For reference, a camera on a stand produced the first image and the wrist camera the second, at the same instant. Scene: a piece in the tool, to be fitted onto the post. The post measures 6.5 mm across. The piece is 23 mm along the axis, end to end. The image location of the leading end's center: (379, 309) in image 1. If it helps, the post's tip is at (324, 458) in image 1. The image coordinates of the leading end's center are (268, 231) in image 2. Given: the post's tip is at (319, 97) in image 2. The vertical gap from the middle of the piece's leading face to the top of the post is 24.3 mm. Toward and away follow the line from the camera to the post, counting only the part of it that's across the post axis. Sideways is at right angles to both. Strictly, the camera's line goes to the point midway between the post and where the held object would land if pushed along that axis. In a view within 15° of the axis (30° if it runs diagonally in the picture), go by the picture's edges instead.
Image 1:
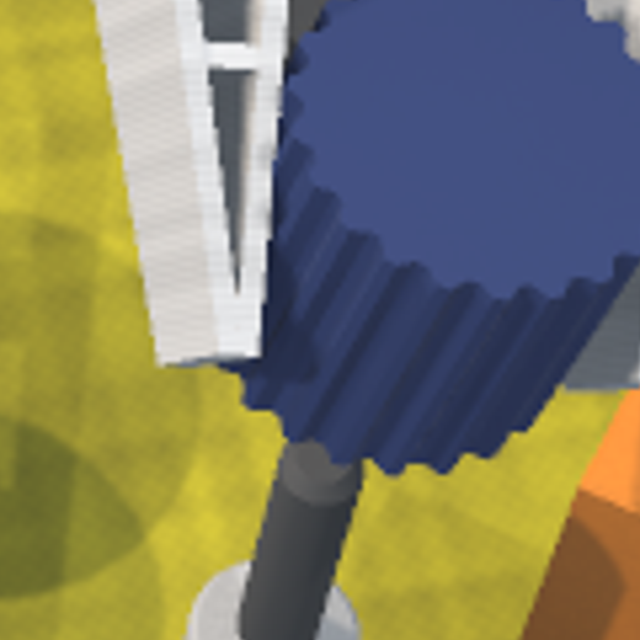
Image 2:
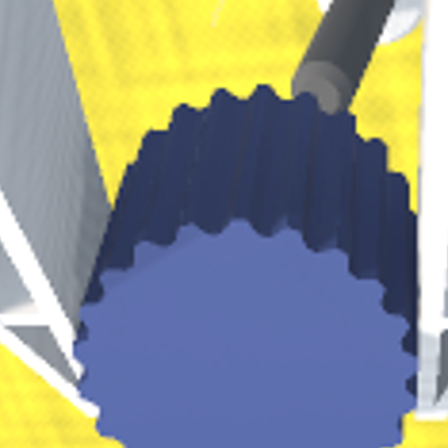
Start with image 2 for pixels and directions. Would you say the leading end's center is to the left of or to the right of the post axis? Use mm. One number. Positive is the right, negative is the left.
+1.0

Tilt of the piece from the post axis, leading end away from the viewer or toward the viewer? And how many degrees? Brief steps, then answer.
Leading end at (268, 231)
20 mm back along its center line: (250, 356)
If it were straight, that would be at (210, 359)
The difference has a component of 18.3 px toward the viewer
At about 9.91 px/mm, that's 18.3 / 9.91 = 1.8 mm
Its tail end leans asin(1.8 / 20) = 5° that way, so its leading end points away from the viewer
=> Away, 5°

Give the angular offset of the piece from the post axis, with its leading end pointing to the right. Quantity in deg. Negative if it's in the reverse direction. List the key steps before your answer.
Leading end at (268, 231)
20 mm back along its center line: (250, 356)
If it were straight, that would be at (210, 359)
The difference has a component of 34.8 px to the right
At about 12.83 px/mm, that's 34.8 / 12.83 = 2.7 mm
Its tail end leans asin(2.7 / 20) = 8° that way, so its leading end points to the left
=> -8

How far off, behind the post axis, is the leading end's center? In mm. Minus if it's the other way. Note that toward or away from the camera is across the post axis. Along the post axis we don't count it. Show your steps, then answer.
Image 2: leading end at (268, 231), post at (319, 97)
Image 1: leading end at (379, 309), post at (324, 458)
Let g be the gap along the axis, d the offset away from image 2's camera, and s the offset to the right in image 2
s ≈ 1.0 mm
In image 2 it looks 12.2 mm out along the axis: 0.47 g + 0.88 d - 0.01 s = 12.2
In image 1 it looks 11.0 mm out along the axis: 0.49 g - 0.86 d - 0.1 s = 11.0
Solving: g = 24.3 mm, d = 0.9 mm
=> +0.9
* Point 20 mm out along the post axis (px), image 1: (362, 323)
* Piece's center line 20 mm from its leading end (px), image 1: (471, 151)
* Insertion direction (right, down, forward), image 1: [0.02, 0.39, 0.92]
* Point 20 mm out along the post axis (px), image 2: (274, 194)
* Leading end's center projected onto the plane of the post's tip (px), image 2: (324, 110)
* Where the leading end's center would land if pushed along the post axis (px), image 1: (332, 474)

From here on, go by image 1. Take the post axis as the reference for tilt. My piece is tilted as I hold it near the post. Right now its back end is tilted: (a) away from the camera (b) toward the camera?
a

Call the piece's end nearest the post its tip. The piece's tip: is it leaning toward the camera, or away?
toward

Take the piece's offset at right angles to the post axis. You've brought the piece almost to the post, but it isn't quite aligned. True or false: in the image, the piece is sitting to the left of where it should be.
False

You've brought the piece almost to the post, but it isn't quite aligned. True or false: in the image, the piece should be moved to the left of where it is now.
True
